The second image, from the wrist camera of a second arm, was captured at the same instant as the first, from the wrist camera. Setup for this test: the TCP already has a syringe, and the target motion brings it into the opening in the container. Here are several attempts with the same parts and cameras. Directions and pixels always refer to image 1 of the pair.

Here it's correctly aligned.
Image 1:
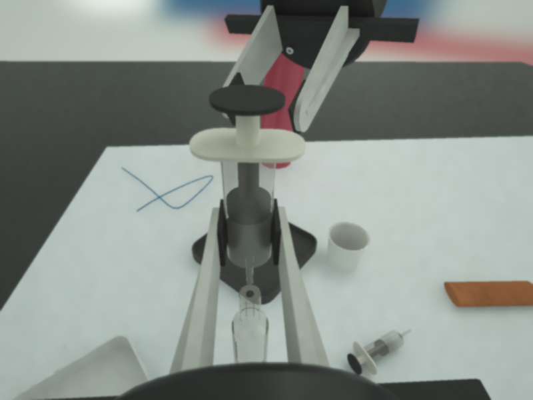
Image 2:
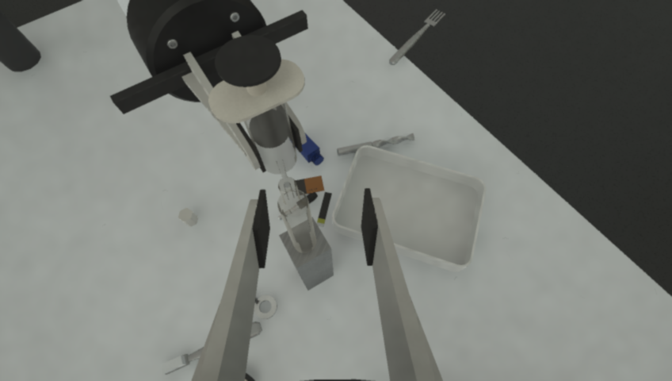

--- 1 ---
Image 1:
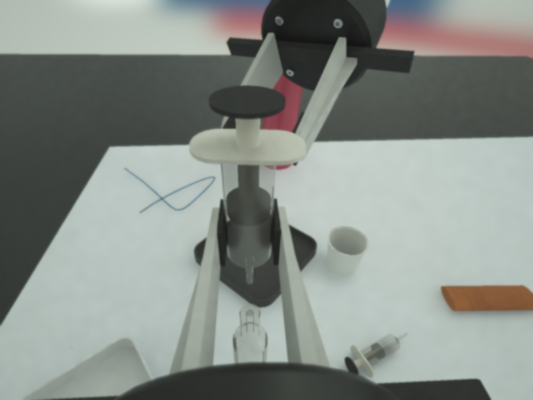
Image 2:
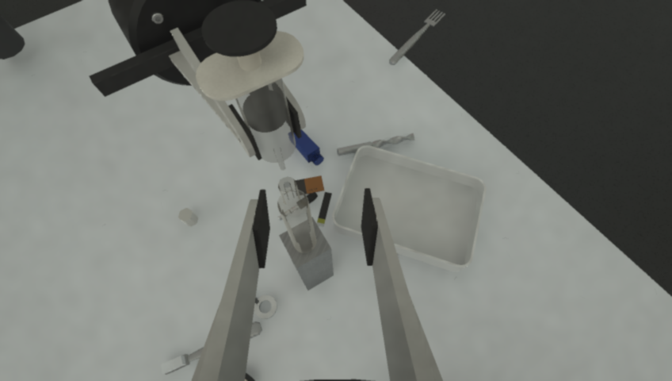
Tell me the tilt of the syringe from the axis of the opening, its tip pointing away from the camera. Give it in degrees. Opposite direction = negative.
0
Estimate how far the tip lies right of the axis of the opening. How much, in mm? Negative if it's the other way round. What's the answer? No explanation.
0
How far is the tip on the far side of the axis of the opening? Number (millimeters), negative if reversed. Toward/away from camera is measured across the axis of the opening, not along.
2

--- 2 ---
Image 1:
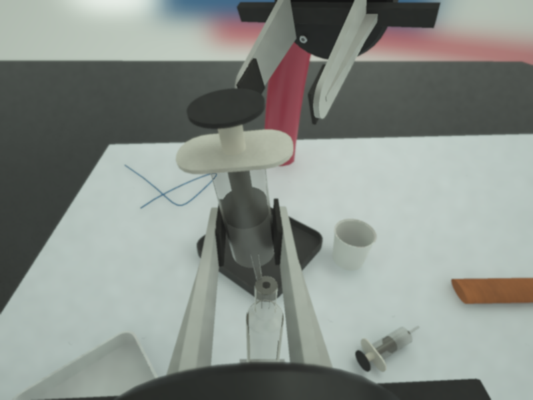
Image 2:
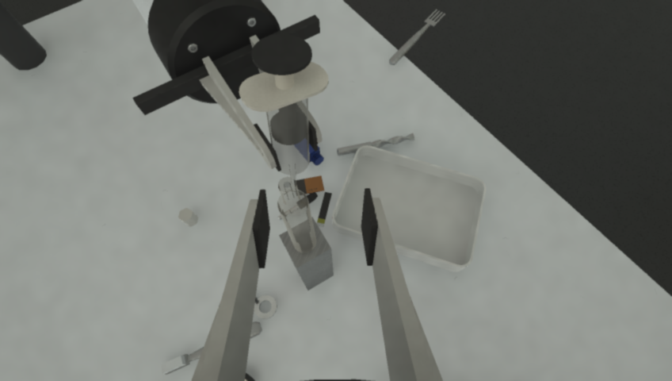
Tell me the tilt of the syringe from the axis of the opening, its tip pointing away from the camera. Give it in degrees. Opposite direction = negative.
5
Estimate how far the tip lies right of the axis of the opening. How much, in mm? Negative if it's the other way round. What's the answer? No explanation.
-4
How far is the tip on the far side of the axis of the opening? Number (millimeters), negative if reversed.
2

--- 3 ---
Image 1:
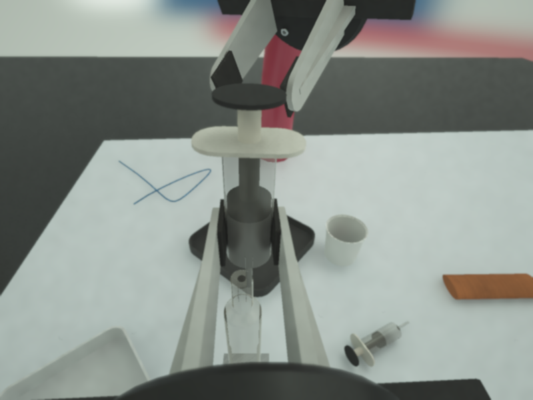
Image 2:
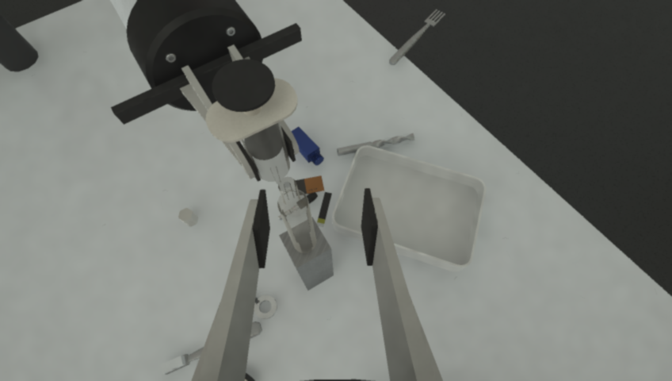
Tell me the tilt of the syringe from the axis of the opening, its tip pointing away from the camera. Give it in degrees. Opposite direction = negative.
-3
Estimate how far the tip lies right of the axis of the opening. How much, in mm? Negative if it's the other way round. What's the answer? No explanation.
3
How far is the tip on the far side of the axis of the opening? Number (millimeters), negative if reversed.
-4

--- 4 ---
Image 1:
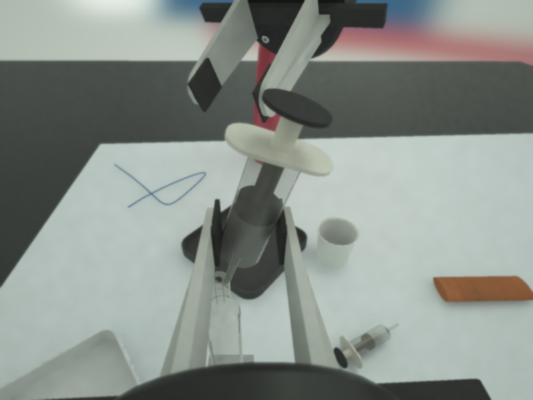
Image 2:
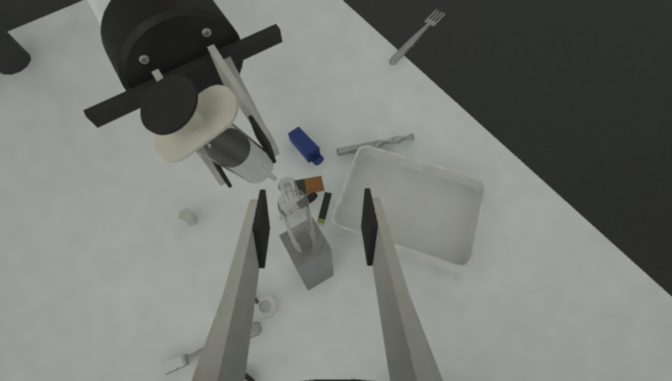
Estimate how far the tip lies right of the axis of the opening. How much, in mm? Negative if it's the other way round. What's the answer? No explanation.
4
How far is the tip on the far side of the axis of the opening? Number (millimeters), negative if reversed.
-5
